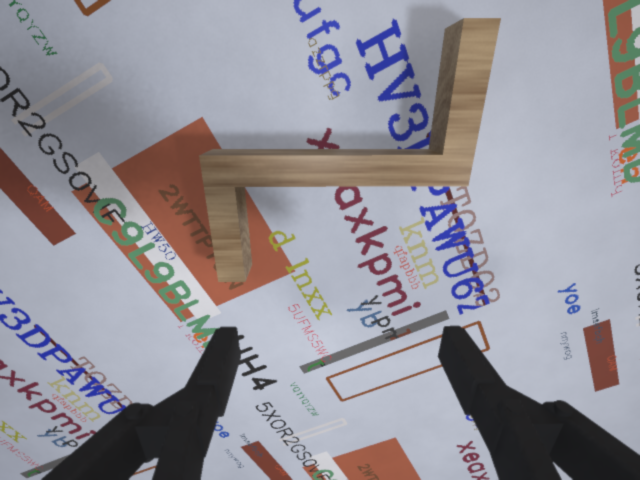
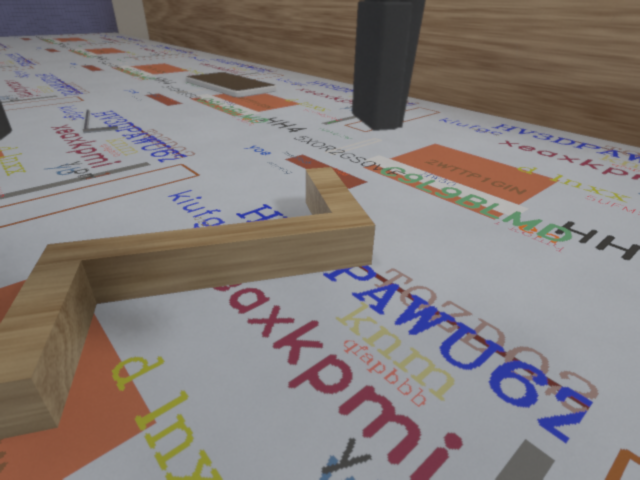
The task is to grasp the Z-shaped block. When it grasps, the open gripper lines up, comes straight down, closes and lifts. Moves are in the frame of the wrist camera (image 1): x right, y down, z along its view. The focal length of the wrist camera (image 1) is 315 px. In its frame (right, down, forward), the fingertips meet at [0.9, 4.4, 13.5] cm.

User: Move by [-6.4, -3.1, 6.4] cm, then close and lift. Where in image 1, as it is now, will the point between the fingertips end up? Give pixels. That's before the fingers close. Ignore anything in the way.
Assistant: [231, 259]

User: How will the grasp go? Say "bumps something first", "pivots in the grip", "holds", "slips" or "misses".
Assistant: holds

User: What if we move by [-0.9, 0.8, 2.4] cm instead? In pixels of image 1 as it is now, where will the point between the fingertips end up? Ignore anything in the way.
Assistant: [320, 342]

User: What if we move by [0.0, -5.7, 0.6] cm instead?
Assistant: [339, 209]

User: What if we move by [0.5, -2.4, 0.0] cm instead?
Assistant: [351, 286]

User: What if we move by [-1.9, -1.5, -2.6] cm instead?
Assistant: [290, 322]

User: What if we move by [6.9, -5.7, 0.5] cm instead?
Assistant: [495, 210]

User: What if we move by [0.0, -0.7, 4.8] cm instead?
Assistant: [334, 302]

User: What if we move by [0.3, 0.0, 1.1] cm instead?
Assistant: [344, 334]
